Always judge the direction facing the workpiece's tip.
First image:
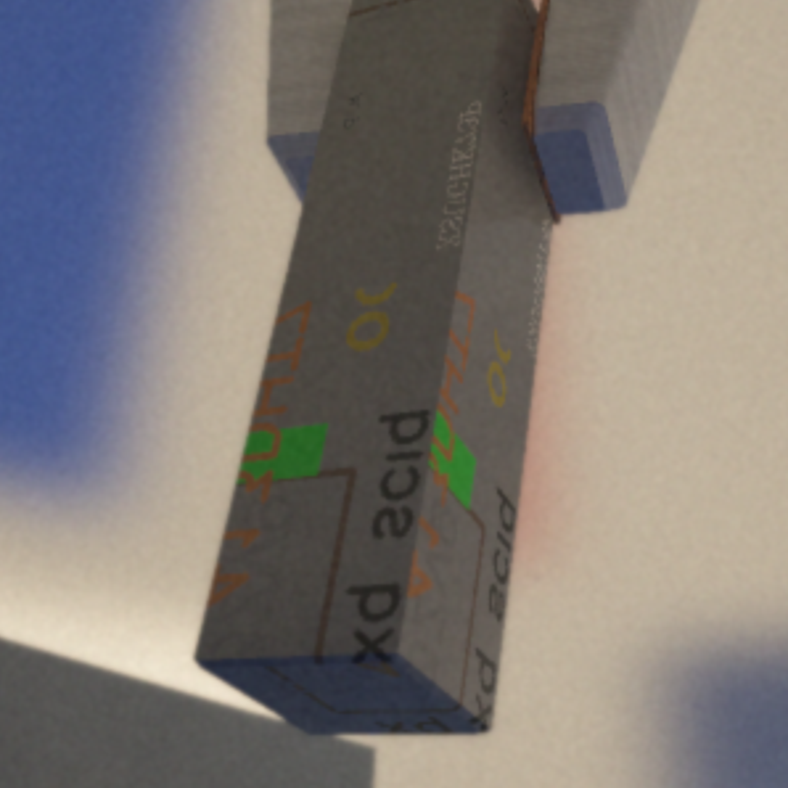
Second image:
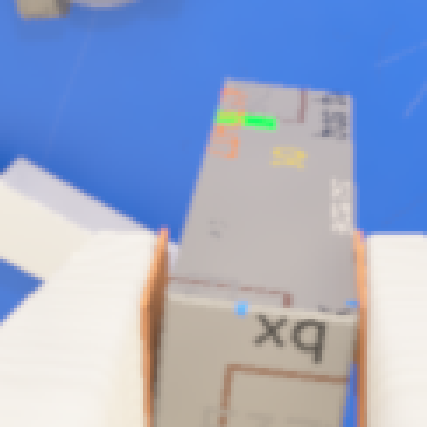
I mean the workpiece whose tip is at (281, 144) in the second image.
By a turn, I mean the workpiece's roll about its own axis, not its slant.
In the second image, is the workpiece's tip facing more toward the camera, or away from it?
away
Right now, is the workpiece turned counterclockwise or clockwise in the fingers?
counterclockwise
